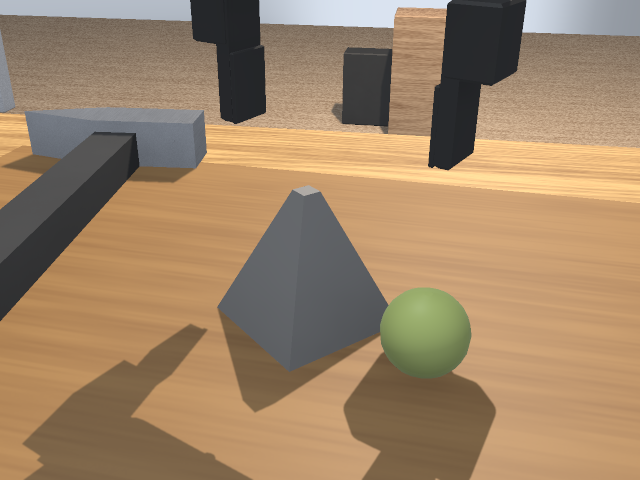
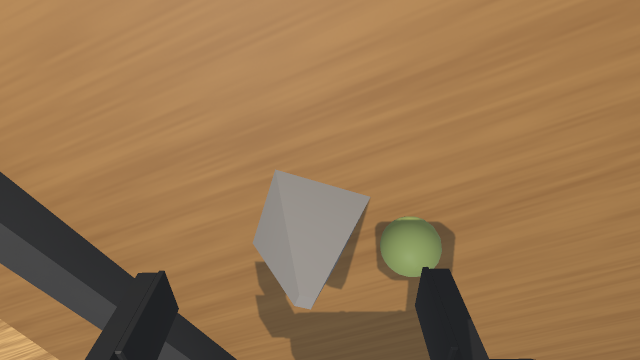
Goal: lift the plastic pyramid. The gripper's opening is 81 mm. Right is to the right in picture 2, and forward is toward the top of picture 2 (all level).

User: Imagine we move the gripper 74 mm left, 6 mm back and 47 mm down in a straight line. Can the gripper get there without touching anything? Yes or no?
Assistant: No
